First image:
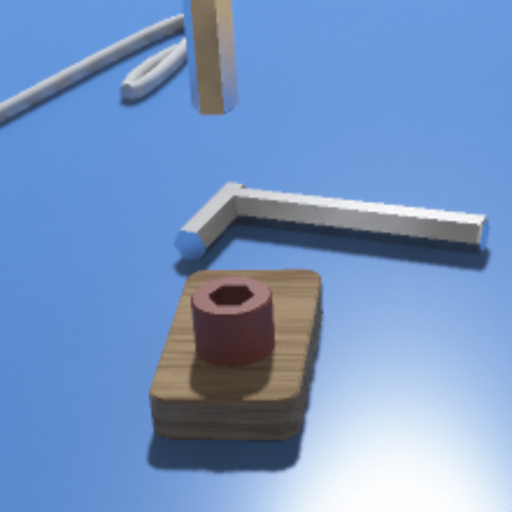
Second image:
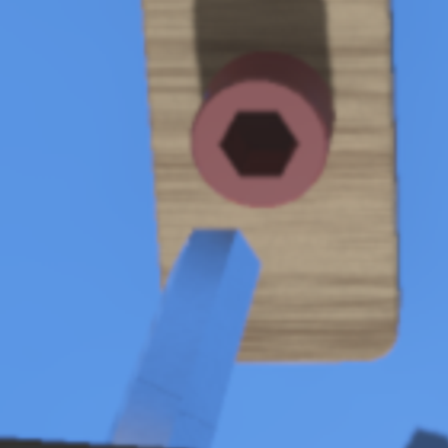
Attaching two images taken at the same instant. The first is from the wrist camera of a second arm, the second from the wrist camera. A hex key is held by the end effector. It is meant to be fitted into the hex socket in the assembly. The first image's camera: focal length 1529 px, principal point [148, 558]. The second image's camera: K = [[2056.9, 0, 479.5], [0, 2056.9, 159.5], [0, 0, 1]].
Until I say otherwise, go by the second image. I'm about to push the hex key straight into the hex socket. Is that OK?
Yes. It's lined up and straight, so slide it straight in.
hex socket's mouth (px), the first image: [231, 295]
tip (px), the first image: [215, 108]
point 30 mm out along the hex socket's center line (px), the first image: [216, 123]
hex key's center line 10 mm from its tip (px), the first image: [210, 43]
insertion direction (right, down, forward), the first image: [0.11, 0.78, 0.61]
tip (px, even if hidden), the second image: [218, 262]
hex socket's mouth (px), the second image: [259, 144]
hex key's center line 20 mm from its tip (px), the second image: [185, 362]
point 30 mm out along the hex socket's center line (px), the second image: [221, 254]
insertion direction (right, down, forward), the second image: [0.00, -0.32, 0.95]
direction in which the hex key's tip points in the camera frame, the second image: [0.00, -0.32, 0.95]
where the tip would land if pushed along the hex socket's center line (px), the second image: [258, 142]
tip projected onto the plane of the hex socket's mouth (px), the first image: [230, 295]
